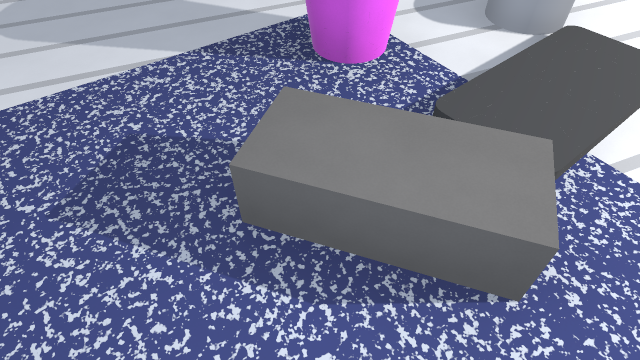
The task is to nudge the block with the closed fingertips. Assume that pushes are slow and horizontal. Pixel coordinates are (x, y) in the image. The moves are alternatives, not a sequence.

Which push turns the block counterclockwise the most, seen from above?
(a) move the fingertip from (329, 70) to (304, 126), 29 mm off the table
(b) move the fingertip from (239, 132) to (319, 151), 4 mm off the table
(a)

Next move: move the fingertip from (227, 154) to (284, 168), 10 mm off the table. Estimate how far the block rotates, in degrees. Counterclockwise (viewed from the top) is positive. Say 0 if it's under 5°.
0

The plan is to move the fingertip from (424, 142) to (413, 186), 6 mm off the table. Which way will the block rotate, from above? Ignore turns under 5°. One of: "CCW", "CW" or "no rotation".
CW

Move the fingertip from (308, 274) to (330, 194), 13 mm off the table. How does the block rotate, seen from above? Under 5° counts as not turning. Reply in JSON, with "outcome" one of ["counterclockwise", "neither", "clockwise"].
{"outcome": "clockwise"}

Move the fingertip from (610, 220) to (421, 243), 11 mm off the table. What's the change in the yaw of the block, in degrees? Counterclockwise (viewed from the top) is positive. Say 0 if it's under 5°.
-21

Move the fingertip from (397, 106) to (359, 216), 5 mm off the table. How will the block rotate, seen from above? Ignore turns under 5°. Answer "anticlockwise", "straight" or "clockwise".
anticlockwise

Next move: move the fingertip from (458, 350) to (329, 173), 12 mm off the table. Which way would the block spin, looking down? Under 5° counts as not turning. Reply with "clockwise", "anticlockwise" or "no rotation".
clockwise
